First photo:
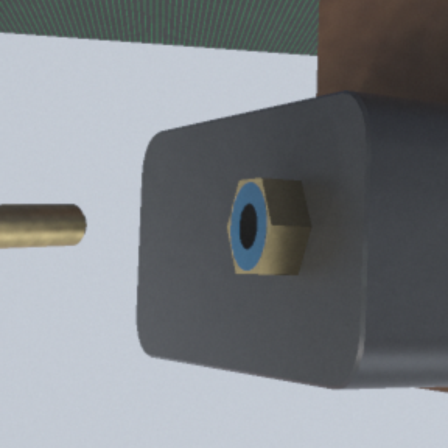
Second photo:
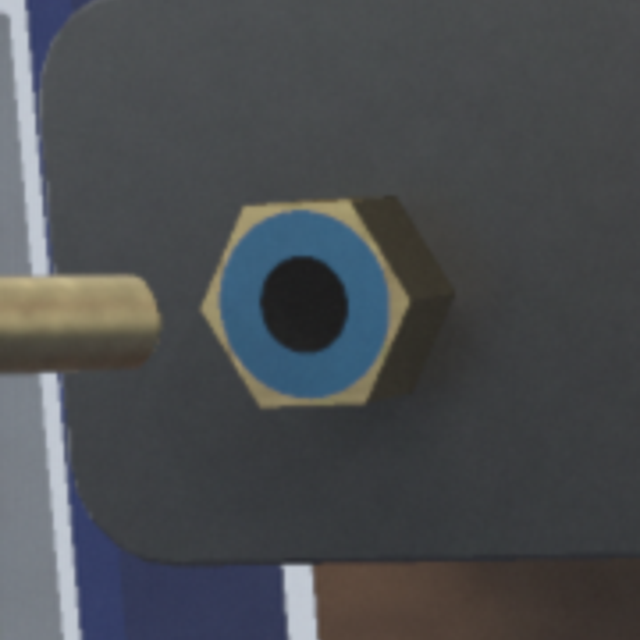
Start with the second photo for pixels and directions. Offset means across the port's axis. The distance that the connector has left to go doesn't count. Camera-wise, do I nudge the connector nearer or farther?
farther
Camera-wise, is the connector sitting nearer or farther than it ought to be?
nearer
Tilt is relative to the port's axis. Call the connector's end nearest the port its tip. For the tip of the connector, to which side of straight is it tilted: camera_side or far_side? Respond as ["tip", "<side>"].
["tip", "camera_side"]
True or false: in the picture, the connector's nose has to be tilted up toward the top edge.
True
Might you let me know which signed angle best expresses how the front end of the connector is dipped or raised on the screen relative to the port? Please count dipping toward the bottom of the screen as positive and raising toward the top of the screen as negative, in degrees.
+6°
